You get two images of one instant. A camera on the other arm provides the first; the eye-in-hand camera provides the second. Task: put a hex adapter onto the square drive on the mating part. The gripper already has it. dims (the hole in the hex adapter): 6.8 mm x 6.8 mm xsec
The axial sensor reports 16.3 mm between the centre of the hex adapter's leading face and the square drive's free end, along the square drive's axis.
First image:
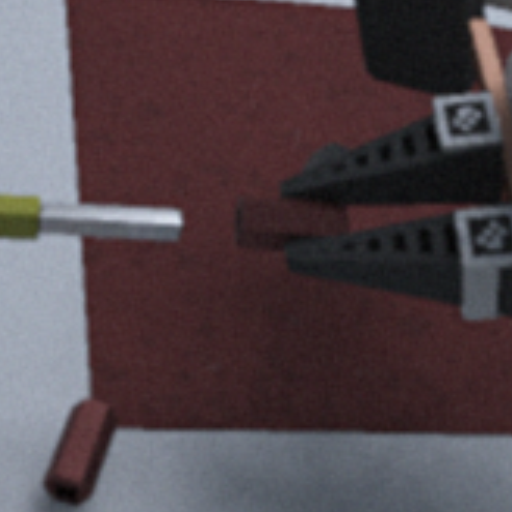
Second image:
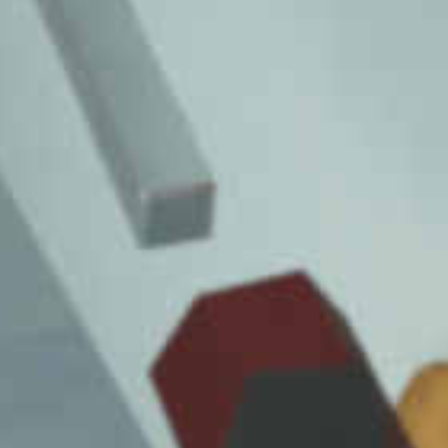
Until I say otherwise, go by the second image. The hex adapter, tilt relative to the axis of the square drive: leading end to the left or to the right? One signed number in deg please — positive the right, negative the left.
0
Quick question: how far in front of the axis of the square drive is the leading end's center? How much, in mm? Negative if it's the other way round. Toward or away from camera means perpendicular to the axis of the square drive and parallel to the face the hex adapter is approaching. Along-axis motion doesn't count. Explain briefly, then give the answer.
The second image: leading end at (248, 341), square drive at (179, 220)
The first image: leading end at (238, 221), square drive at (180, 225)
Let g be the gap along the axis, d the offset away from the second image's camera, and s the offset to the right in the second image
s ≈ 1.0 mm
In the second image it looks 9.7 mm out along the axis: 0.73 g + 0.68 d = 9.7
In the first image it looks -2.4 mm across the axis (down is positive): 0.88 d + 0.47 s = -2.4
Solving: g = 16.3 mm, d = -3.3 mm
Answer: +3.3
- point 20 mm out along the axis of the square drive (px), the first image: (252, 231)
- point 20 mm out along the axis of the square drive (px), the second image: (263, 408)
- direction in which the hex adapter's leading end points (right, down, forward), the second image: [-0.36, -0.79, 0.50]
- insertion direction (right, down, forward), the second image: [-0.36, -0.79, 0.50]
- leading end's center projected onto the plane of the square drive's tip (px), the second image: (178, 189)
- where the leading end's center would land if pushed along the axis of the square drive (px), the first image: (179, 217)
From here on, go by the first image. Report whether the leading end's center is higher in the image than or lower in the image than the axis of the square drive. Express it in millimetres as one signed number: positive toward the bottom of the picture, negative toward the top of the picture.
-2.4
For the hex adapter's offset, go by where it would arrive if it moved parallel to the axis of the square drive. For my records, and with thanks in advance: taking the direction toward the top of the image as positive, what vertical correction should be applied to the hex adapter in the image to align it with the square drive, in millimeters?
-2.4 mm
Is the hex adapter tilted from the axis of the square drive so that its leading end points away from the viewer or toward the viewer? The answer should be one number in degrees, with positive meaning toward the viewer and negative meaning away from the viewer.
0
